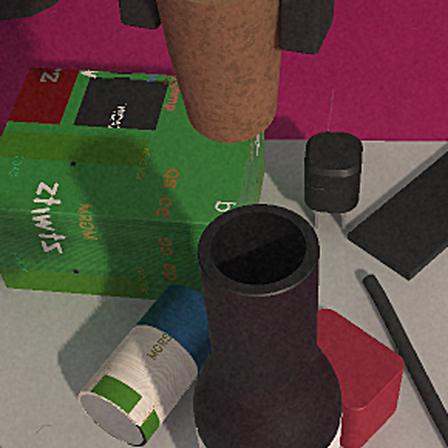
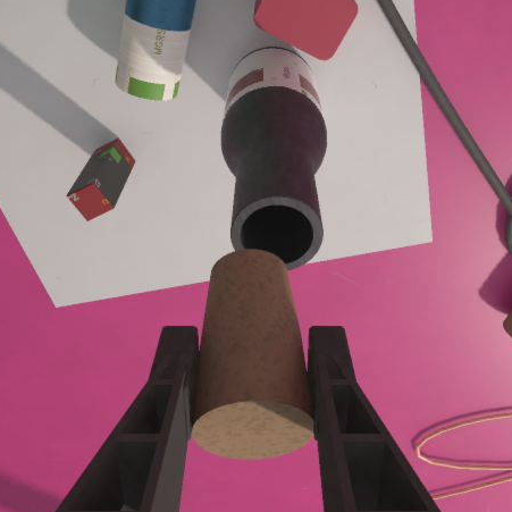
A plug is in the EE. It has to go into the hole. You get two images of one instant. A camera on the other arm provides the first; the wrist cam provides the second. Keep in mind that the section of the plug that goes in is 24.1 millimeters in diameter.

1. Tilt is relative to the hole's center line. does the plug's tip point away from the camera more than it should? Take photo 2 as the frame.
no
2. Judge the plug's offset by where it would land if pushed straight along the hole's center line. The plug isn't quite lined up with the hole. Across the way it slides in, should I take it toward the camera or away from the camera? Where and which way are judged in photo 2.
away
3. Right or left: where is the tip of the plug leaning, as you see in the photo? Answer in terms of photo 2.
left
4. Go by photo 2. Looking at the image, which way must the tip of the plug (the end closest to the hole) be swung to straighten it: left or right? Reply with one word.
right
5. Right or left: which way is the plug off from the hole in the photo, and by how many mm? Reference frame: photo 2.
Left, 8 mm
